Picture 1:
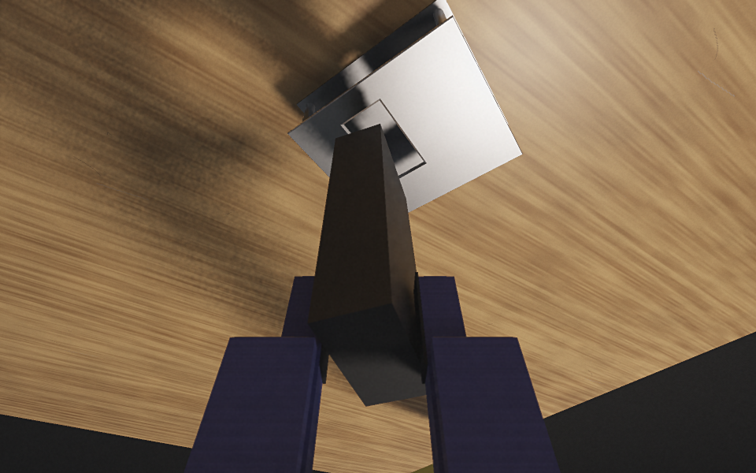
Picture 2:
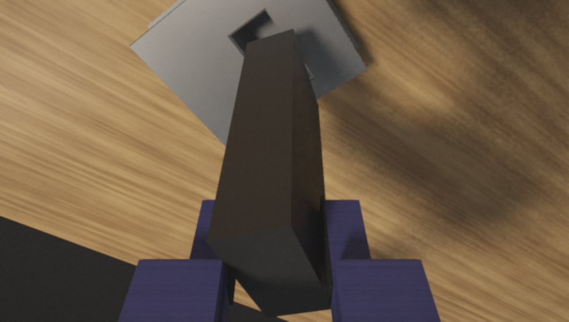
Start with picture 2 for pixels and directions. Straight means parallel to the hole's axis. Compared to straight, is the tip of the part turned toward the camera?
Yes
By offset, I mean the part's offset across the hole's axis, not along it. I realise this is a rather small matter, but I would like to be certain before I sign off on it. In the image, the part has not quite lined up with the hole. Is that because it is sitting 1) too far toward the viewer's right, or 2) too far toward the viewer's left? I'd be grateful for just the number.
1
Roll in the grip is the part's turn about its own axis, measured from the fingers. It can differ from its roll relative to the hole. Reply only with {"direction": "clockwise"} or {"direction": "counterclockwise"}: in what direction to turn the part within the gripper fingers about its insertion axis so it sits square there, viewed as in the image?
{"direction": "clockwise"}
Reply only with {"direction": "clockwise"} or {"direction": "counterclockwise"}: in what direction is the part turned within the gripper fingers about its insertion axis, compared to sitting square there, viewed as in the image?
{"direction": "counterclockwise"}
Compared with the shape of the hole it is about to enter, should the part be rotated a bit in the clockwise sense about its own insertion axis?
No
